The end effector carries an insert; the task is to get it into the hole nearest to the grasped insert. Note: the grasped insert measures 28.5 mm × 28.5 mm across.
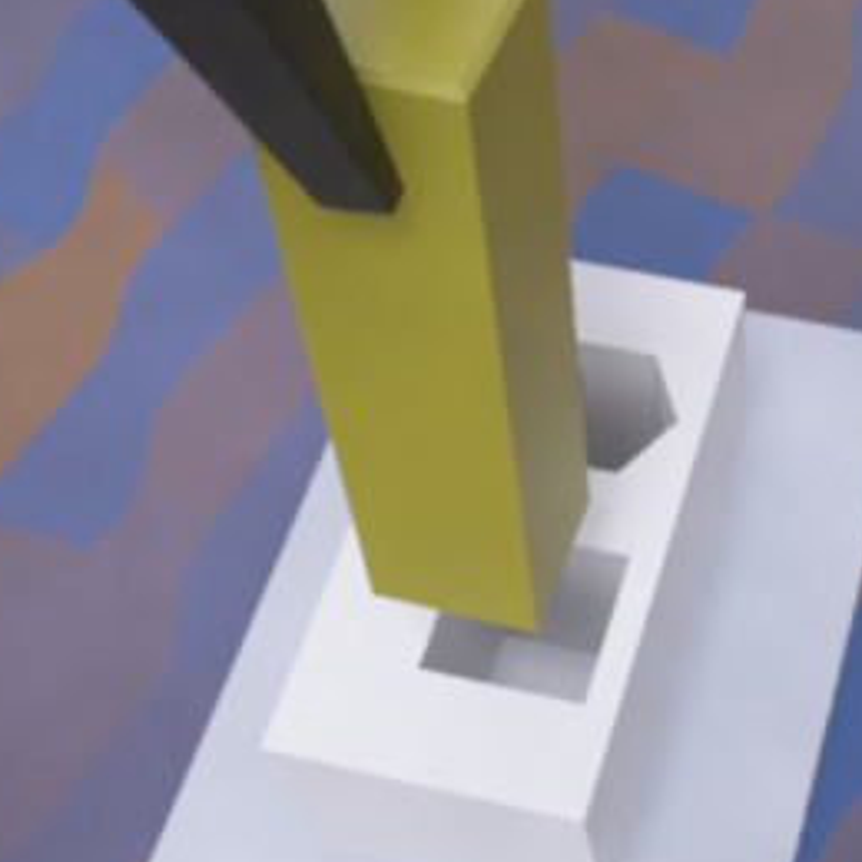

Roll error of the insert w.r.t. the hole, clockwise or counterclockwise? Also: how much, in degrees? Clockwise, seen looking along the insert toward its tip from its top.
clockwise, 1°
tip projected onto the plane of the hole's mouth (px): (503, 614)
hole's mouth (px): (526, 611)
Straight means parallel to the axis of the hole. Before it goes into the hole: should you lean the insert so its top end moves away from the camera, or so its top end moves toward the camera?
toward
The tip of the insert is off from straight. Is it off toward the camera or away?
toward
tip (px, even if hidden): (484, 551)
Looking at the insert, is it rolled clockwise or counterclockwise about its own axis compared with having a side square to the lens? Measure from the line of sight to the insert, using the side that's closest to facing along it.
clockwise
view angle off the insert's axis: 38°
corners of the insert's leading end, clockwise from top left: (438, 478), (581, 509), (533, 629), (382, 595)
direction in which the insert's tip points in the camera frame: [-0.02, 0.57, 0.82]
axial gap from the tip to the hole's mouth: 23.0 mm
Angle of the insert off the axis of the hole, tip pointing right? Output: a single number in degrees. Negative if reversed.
-4
